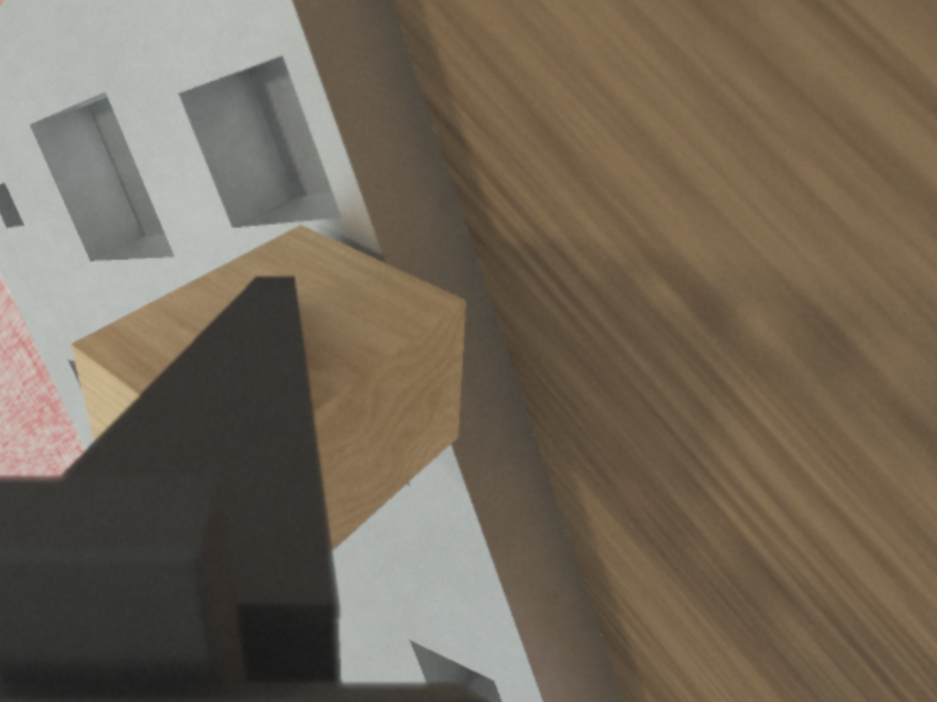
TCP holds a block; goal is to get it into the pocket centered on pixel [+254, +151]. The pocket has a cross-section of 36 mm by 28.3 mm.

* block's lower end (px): (377, 328)
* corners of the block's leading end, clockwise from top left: (300, 224), (466, 300), (458, 437), (308, 350)
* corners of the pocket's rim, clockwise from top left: (178, 93), (282, 54), (342, 217), (232, 228)
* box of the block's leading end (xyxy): [300, 224, 466, 437]
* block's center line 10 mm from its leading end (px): (337, 356)
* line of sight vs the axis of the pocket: 58 degrees
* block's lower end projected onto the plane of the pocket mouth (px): (386, 322)

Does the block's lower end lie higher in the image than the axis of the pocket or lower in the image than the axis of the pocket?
lower

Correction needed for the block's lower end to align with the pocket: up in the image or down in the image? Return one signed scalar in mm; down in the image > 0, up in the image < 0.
-37.5

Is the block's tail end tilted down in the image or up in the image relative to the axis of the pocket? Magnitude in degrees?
0 degrees

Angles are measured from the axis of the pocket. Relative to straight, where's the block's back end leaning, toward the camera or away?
It's leaning toward the camera.

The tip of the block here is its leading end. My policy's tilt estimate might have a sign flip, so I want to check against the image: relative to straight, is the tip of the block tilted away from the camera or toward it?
The tip is tilted away from the camera.

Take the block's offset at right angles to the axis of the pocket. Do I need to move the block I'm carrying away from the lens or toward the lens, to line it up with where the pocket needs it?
I need to move it away from the lens.

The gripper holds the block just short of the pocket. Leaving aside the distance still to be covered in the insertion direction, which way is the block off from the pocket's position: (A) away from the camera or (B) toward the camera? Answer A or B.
B

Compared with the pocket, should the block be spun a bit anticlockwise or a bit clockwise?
anticlockwise
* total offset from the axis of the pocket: 39.1 mm
